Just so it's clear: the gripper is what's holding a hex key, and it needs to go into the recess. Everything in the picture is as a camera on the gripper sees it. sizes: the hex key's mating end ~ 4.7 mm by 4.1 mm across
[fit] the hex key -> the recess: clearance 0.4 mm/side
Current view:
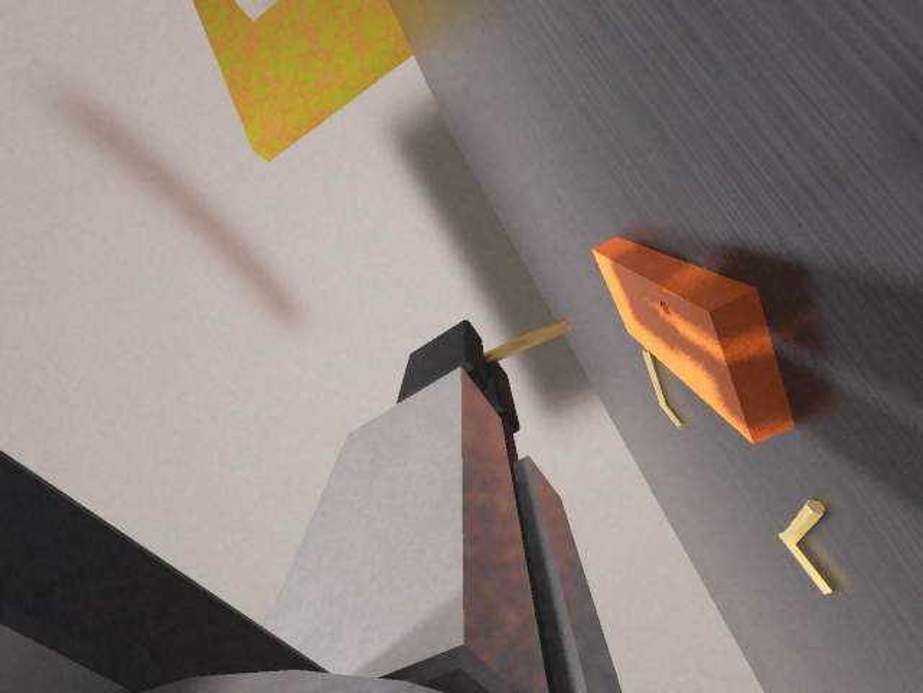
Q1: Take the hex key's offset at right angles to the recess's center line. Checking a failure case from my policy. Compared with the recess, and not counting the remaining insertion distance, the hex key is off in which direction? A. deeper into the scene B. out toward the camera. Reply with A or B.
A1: A
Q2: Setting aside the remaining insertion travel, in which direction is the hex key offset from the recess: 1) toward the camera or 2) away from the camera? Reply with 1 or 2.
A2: 2
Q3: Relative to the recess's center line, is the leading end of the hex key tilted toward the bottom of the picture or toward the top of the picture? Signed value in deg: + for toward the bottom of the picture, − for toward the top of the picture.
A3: 4
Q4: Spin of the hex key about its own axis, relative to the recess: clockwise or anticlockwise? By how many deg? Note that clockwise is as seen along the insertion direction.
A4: Unclear from this view: probably between 11° clockwise and 37° anticlockwise. A closer look or another angle would help.
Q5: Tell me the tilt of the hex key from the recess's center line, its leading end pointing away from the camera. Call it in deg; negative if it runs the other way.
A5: 3
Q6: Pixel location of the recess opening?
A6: [664, 308]
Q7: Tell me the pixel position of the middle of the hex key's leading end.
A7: [567, 323]
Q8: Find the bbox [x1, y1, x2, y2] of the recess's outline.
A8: [660, 300, 669, 315]
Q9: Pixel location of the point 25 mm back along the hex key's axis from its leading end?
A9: [498, 353]
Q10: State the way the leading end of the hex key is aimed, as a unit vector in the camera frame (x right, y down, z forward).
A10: [0.90, -0.40, -0.15]
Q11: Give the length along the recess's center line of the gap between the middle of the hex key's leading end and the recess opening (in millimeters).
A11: 27.4 mm
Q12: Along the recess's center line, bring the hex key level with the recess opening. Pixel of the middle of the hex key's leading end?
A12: [645, 282]
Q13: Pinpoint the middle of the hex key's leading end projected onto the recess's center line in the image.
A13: [582, 349]
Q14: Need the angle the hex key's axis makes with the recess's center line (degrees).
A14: 5°
